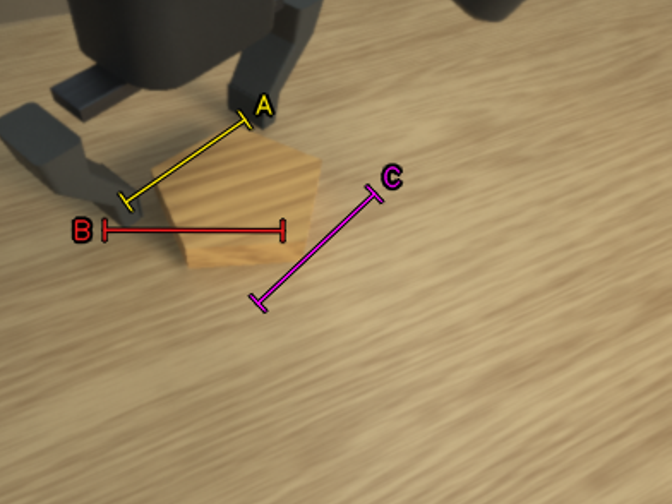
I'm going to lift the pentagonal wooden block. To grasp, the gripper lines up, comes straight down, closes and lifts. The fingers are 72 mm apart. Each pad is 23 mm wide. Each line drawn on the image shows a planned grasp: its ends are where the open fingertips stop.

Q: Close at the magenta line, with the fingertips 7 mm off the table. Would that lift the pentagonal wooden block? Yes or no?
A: No
